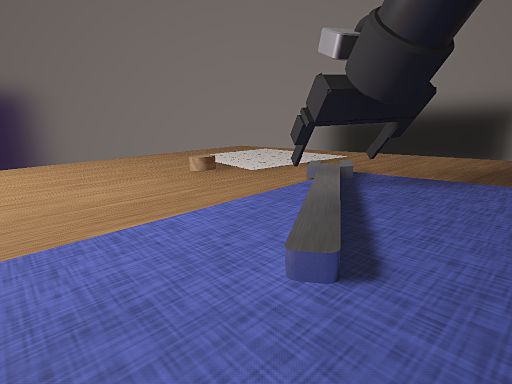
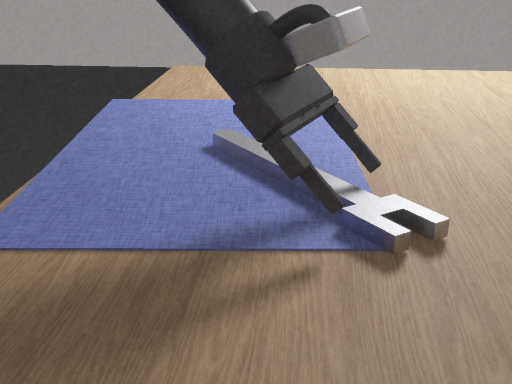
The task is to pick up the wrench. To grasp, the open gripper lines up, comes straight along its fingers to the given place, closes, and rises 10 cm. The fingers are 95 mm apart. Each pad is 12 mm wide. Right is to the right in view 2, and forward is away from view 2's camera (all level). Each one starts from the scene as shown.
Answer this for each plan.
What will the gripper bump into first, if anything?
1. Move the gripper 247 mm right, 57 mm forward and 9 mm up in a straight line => Nothing
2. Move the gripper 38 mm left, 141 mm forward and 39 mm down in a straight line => The table
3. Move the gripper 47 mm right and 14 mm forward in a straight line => Nothing
